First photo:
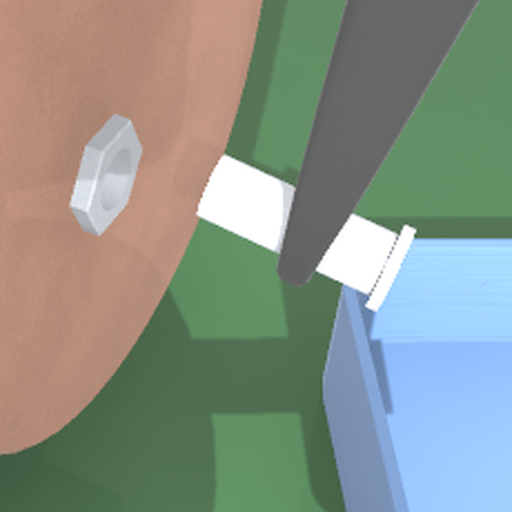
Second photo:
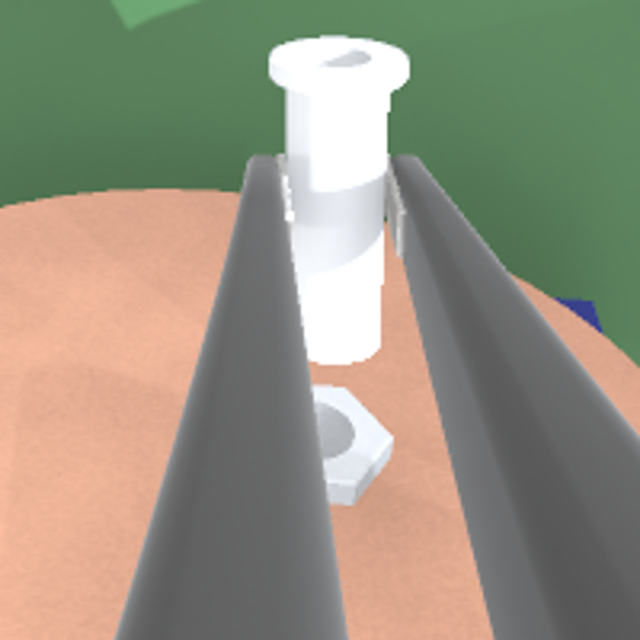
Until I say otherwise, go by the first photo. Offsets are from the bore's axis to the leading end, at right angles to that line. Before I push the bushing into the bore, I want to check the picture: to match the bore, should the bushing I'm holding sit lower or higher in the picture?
lower

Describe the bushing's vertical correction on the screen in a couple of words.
Move it down

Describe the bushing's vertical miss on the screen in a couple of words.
Too far up

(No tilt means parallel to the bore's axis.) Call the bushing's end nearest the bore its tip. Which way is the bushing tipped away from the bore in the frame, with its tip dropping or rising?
rising

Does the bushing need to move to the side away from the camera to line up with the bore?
Yes

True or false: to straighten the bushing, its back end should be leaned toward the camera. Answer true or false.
true

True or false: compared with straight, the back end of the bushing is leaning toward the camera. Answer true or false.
false
